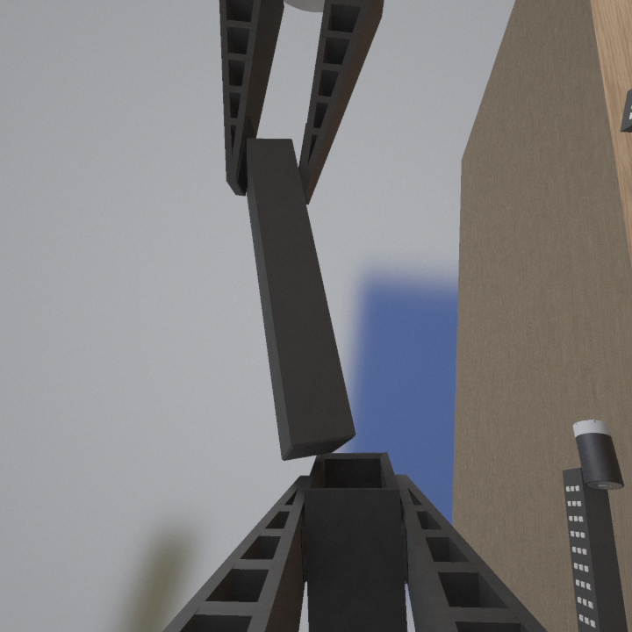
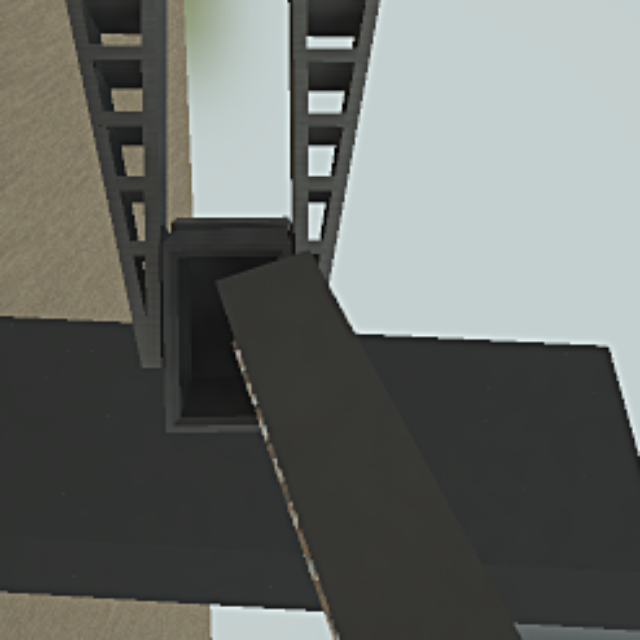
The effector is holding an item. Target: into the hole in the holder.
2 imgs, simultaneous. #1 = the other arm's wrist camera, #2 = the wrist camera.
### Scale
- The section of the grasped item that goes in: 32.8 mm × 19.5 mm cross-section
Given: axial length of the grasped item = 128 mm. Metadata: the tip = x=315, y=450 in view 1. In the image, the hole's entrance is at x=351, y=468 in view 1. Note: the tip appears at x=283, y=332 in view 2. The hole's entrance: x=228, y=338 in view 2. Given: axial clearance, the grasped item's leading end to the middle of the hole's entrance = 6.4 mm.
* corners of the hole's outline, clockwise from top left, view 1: x=324, y=455, x=380, y=454, x=387, y=486, x=315, y=486
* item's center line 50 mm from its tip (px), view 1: x=292, y=314
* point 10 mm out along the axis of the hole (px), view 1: x=350, y=437
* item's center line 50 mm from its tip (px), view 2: x=343, y=471
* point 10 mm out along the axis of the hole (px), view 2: x=226, y=346
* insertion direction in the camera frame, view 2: [-0.11, -0.12, 0.99]
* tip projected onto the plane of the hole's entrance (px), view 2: x=283, y=327
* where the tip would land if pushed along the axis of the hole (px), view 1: x=316, y=470

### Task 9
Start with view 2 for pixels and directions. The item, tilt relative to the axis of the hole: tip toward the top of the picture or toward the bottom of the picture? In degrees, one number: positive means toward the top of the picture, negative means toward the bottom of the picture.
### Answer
19

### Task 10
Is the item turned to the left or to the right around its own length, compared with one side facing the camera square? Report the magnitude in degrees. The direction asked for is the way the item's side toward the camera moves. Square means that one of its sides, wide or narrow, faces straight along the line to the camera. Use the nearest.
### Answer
right, 5°

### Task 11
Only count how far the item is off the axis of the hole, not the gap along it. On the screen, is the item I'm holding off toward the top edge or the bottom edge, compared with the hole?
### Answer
top

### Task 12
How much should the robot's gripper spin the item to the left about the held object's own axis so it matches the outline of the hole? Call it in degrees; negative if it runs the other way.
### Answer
-17

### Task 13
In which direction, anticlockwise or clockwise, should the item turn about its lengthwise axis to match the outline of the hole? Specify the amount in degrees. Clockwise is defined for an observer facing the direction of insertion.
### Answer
clockwise, 17°

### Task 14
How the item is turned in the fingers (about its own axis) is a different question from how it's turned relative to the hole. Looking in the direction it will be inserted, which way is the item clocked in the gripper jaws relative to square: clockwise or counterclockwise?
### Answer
Counterclockwise

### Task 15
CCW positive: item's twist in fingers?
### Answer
+9°
